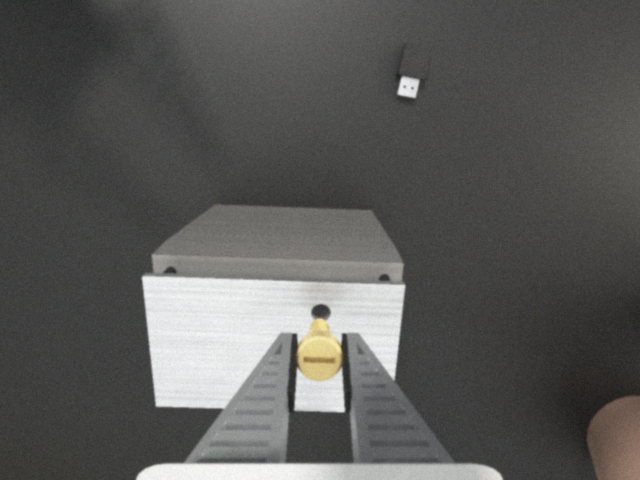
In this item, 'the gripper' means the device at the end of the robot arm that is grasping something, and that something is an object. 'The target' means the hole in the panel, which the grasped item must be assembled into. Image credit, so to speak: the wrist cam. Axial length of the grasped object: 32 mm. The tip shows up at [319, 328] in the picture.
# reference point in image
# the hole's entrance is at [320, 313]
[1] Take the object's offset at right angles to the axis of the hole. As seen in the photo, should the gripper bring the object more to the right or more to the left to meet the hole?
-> It should bring it more to the right.

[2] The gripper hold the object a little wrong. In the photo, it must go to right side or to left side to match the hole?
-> Right side

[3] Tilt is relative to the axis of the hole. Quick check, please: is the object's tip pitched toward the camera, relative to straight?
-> No

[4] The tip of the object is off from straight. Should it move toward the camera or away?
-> toward

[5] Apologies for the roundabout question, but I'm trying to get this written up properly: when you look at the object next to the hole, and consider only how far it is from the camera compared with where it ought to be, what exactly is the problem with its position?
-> It's too far from the camera

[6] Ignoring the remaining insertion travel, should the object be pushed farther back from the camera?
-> No.
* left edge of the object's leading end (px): [309, 328]
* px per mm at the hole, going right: 2.4
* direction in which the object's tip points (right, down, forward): [0.00, -0.10, 1.00]
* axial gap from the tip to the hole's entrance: 11 mm
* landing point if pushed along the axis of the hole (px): [319, 314]
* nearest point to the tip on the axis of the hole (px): [320, 326]
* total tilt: 13 deg
